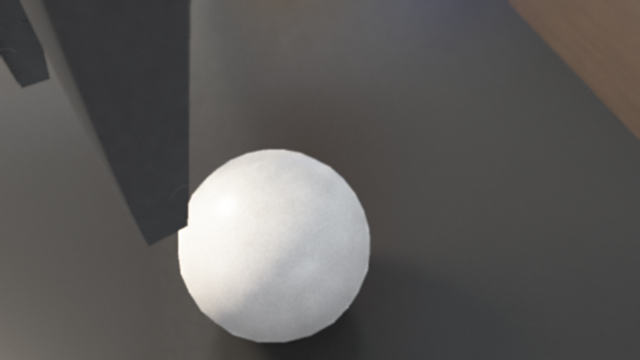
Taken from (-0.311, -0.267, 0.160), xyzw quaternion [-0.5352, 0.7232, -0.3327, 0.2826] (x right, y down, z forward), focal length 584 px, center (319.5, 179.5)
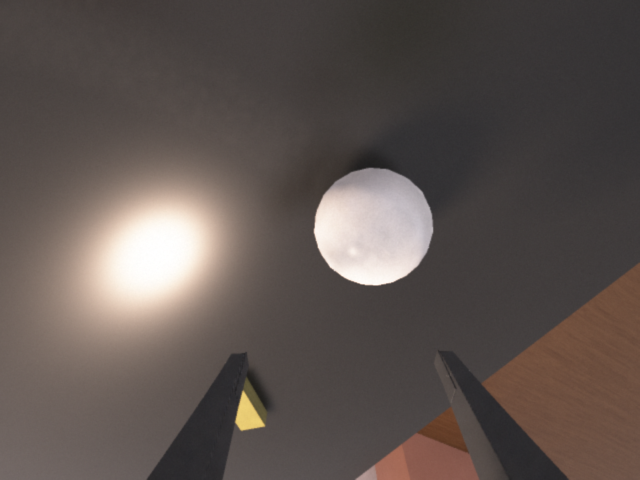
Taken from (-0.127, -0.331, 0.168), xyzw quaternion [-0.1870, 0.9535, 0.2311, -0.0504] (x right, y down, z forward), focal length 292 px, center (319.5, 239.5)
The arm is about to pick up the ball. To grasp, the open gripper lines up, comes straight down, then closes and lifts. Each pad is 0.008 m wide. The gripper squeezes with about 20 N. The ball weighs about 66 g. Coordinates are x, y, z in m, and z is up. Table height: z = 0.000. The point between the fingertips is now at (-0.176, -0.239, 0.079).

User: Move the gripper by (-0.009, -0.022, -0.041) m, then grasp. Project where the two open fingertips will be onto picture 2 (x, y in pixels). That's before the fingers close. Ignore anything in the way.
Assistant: (291, 273) and (444, 272)

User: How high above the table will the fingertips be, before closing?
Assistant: 0.037 m

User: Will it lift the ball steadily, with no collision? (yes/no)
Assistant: no

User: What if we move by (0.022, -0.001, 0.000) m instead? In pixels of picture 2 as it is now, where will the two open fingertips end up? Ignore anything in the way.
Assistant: (198, 343) and (393, 341)

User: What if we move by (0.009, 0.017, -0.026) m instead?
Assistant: (232, 335) and (386, 334)

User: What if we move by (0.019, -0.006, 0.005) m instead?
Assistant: (202, 347) and (407, 345)
